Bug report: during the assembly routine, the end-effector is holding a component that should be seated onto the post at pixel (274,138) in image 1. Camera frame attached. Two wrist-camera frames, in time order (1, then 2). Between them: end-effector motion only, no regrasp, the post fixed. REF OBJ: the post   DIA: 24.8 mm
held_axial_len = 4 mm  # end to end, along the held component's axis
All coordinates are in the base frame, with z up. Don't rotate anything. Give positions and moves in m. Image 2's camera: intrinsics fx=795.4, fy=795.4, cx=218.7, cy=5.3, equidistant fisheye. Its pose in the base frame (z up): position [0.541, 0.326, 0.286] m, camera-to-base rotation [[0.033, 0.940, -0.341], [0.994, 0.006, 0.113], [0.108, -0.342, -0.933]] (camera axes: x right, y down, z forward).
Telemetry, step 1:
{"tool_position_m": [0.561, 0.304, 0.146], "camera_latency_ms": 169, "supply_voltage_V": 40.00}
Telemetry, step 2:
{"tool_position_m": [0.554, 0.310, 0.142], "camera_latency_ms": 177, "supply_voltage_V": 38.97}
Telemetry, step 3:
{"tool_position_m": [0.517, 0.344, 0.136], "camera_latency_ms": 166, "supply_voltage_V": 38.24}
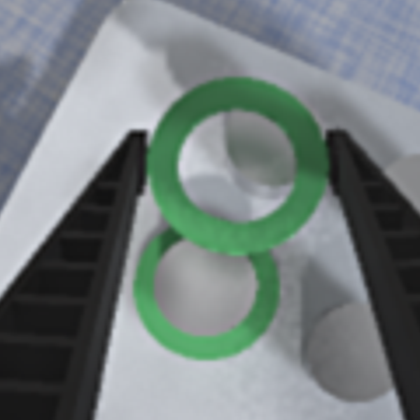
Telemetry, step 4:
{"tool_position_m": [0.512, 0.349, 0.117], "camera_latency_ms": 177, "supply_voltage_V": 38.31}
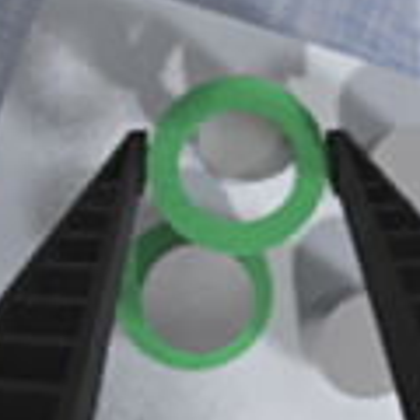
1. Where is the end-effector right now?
[0.512, 0.349, 0.117]
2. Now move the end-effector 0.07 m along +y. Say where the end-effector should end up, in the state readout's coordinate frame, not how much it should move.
[0.512, 0.419, 0.117]
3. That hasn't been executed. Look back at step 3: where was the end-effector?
[0.517, 0.344, 0.136]
